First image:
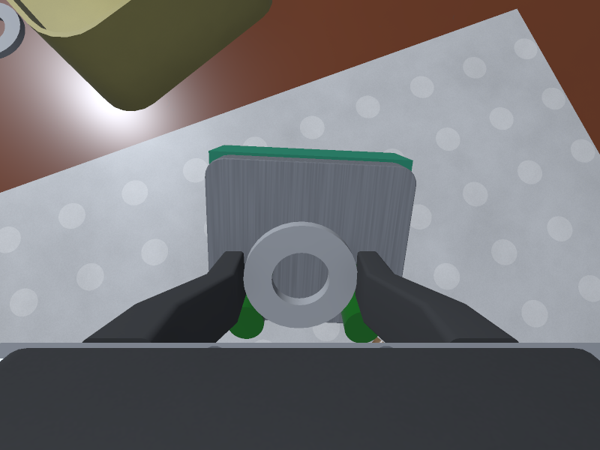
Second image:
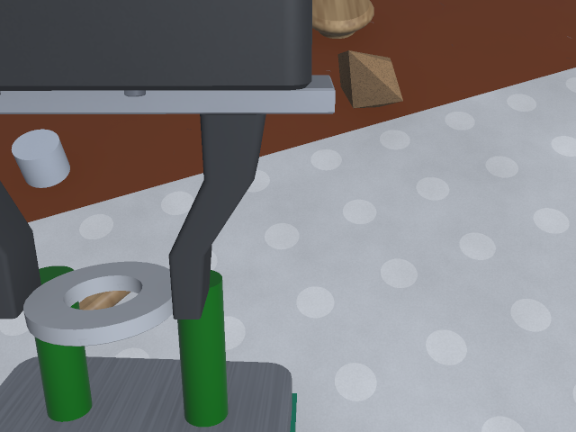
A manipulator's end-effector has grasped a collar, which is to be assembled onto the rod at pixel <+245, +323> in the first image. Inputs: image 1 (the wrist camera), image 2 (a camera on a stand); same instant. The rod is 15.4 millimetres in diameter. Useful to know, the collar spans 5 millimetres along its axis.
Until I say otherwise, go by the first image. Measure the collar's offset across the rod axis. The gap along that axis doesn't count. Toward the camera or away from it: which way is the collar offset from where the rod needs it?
Toward

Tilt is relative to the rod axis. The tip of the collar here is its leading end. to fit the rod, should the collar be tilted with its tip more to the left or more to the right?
right

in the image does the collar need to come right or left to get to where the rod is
left

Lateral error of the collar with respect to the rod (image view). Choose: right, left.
Right

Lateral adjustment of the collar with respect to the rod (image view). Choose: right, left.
Left
